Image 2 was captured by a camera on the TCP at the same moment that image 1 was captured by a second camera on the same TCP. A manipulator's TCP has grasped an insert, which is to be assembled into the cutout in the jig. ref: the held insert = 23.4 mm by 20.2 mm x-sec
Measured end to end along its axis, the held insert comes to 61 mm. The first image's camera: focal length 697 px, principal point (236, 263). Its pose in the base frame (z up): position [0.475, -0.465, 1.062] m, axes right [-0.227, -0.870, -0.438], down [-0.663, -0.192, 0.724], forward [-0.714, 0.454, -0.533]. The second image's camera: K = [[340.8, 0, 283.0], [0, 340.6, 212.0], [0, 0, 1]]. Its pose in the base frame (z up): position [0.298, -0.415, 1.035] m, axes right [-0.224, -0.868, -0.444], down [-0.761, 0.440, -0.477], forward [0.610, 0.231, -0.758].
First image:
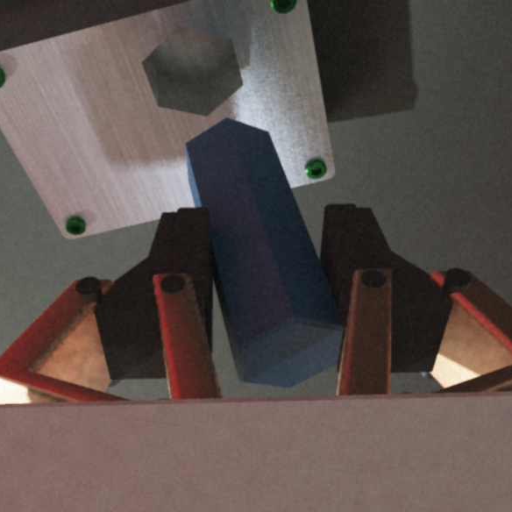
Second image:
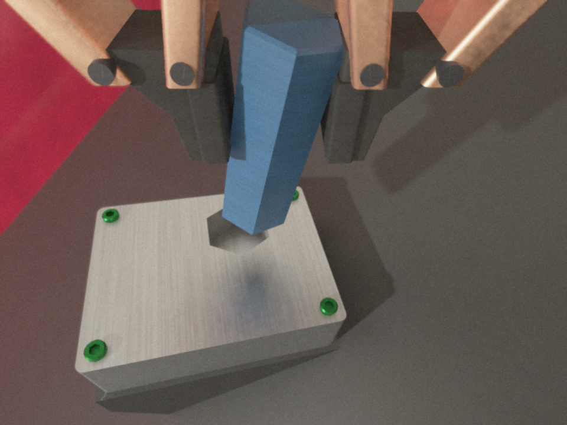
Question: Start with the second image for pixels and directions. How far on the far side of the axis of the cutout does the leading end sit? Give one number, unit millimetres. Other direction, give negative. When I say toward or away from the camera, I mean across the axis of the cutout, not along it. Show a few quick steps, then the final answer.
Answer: The second image: leading end at (253, 207), cutout at (237, 227)
The first image: leading end at (227, 154), cutout at (193, 73)
Let g be the gap along the axis, d the offset away from the second image's camera, and s the offset to the right in the second image
s ≈ 6.1 mm
In the second image it looks 6.5 mm out along the axis: 0.6 g + 0.8 d - 0.03 s = 6.5
In the first image it looks 19.6 mm out along the axis: 0.51 g - 0.86 d - 0.05 s = 19.6
Solving: g = 23.5 mm, d = -9.2 mm
Answer: -9.2
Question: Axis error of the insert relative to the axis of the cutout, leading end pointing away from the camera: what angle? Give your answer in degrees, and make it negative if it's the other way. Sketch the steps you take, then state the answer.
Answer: If it were straight, the insert would be seen about 40° from end-on
It's seen about 38° from end-on
Its rear end leans 40 - 38 = 2° towards the camera, so its leading end points away from the camera
Answer: 2
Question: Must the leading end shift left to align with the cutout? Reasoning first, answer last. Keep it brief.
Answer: Leading end at (253, 207), cutout at (237, 227)
Gap along the axis ≈ 23.2 mm
Pushed straight in, it lands at (253, 246)
Its miss has a component of 15.4 px right
Scale that way ≈ 2.53 px/mm
Offset = 15.4 / 2.53 = 6.1 mm
Answer: Yes
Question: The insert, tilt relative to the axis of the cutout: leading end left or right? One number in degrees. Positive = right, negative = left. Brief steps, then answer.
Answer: Leading end at (253, 207)
50 mm back along its center line: (284, 71)
If it were straight, that would be at (256, 63)
The difference has a component of 27.0 px right
At about 4.46 px/mm, that's 27.0 / 4.46 = 6.1 mm
Its rear end leans asin(6.1 / 50) = 7° that way, so its leading end points left
Answer: -7
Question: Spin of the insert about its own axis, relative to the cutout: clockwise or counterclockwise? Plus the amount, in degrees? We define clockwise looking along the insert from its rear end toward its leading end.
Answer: Clockwise, 12°
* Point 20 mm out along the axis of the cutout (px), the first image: (197, 118)
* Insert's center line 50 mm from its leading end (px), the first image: (277, 313)
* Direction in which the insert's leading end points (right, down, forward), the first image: [-0.21, -0.73, 0.65]
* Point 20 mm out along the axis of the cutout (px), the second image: (236, 193)
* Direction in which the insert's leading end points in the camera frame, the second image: [-0.20, 0.60, 0.78]
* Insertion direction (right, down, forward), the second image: [-0.08, 0.64, 0.77]
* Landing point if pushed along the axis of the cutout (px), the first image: (220, 101)
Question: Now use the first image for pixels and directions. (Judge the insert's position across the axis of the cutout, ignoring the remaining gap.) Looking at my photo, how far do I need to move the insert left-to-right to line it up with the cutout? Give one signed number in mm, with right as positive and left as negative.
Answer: -6.3 mm
